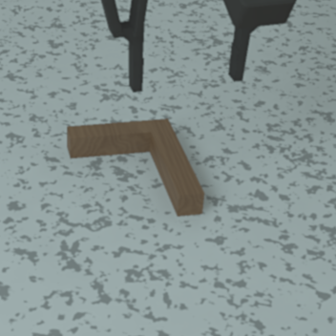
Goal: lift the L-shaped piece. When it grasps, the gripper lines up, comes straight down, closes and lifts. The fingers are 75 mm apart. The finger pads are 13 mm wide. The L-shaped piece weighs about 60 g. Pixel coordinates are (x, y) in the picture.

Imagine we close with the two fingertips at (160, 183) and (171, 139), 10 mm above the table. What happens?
A finger hits the L-shaped piece on the way in.
